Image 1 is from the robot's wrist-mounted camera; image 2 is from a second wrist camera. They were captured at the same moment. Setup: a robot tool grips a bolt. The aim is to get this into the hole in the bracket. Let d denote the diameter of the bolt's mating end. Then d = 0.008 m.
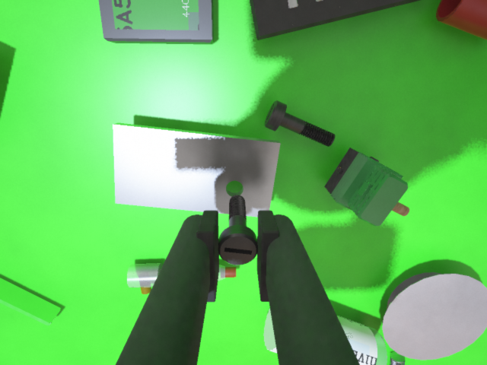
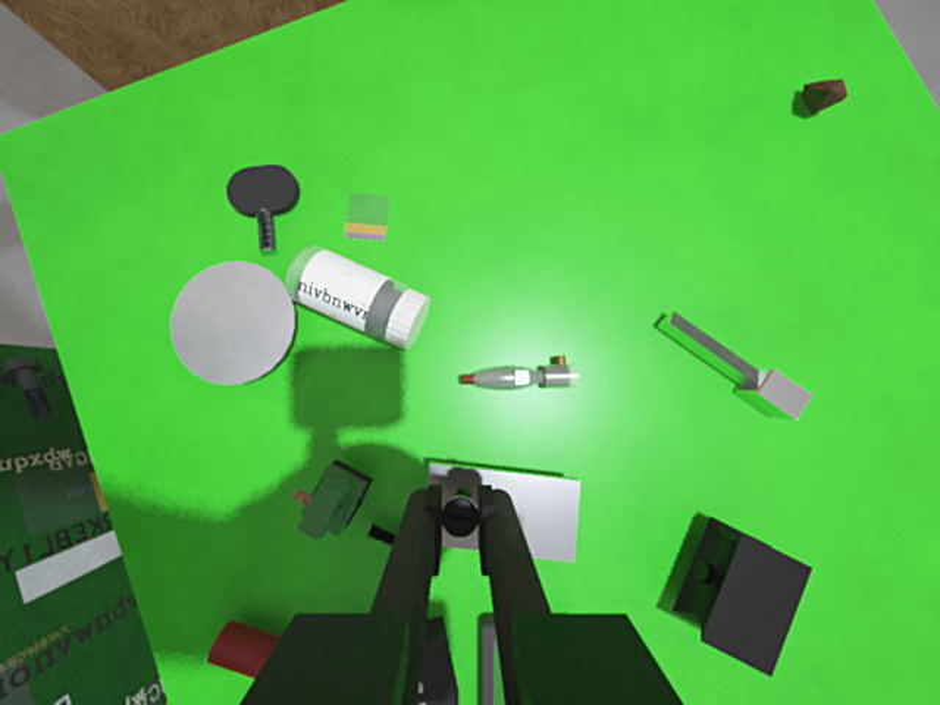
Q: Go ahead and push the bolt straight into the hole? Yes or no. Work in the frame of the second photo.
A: No. Tilt the bolt's rear end 6 degrees away from the camera, pivoting on its leading end. Shift the bolt 1 mm right and 2 mm away from the camera. Then push it straight in.
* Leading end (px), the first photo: [237, 201]
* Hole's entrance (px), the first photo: [234, 188]
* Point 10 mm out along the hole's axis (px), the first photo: [234, 196]
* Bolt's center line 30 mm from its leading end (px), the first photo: [237, 239]
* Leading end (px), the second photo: [460, 498]
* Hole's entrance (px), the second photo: [463, 496]
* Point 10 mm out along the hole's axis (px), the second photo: [463, 502]
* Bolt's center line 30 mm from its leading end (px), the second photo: [460, 513]
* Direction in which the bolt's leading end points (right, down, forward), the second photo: [0.01, 0.20, 0.98]
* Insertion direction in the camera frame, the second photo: [0.01, 0.10, 1.00]
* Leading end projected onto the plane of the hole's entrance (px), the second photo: [460, 491]
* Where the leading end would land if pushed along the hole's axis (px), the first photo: [237, 193]
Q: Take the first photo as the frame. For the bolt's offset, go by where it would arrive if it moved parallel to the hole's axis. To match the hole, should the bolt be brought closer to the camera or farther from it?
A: Closer
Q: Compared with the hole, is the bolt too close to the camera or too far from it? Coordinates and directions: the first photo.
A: Too far
